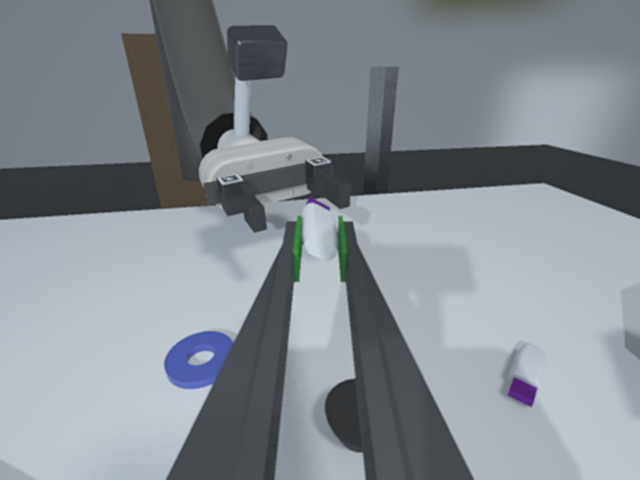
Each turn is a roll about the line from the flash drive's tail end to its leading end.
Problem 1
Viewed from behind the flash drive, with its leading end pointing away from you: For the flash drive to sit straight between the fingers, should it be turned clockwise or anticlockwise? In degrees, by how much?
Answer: Anticlockwise, 30.4°

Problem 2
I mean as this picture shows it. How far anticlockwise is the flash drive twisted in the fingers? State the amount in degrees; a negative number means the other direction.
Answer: -30.4

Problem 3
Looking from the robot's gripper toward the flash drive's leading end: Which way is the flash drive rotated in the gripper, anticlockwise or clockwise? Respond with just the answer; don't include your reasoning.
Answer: Clockwise

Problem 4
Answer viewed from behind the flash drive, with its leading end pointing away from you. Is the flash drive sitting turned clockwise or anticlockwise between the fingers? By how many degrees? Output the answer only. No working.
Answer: Clockwise, 30.4°
